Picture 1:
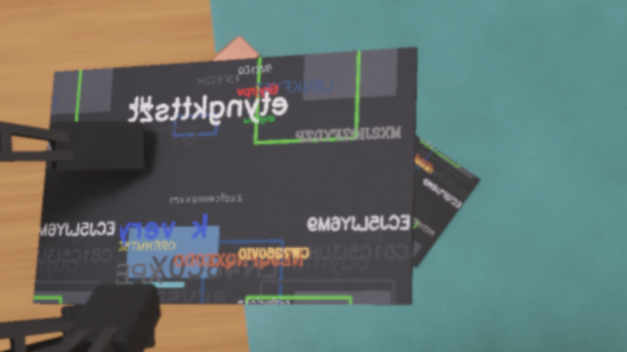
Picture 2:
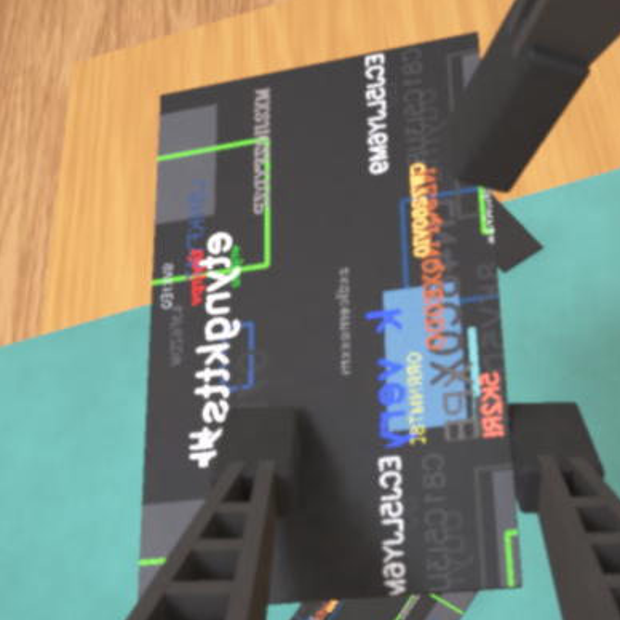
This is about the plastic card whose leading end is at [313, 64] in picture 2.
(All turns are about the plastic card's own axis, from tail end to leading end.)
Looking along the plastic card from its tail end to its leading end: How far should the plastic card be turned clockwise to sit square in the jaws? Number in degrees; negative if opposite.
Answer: 15
